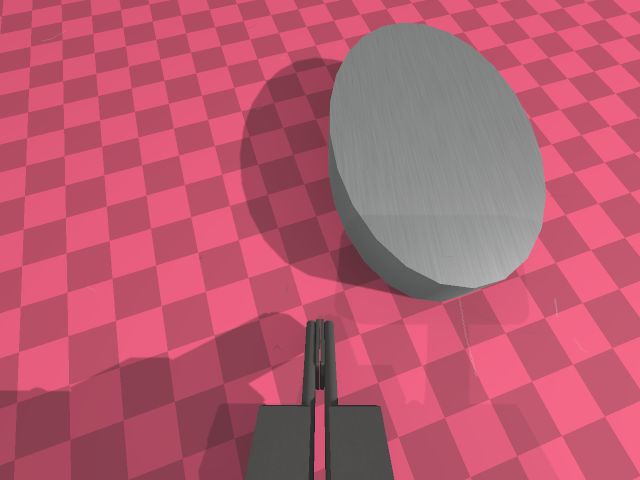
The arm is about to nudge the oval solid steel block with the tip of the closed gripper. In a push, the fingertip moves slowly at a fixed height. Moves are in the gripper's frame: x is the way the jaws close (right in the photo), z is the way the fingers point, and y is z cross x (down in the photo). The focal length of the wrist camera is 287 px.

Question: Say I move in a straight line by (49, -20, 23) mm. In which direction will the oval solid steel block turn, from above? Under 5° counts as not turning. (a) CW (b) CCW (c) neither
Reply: b

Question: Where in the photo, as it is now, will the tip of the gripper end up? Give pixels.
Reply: (437, 255)
